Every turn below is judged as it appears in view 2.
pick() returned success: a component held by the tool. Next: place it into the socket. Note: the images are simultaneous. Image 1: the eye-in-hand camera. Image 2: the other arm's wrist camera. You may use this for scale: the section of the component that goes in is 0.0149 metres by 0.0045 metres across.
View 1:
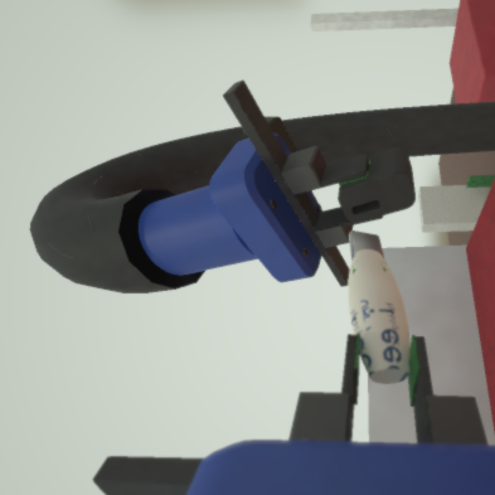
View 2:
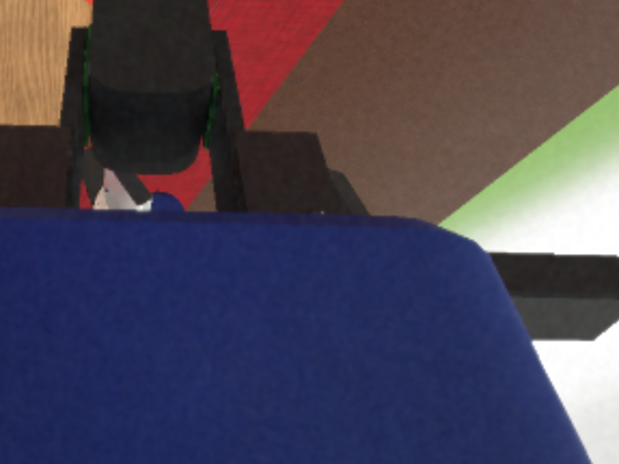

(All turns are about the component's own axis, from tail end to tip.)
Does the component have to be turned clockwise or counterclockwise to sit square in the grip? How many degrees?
Clockwise, 16 degrees
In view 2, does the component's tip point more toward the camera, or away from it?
Toward
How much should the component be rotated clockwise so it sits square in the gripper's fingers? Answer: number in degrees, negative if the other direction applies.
16
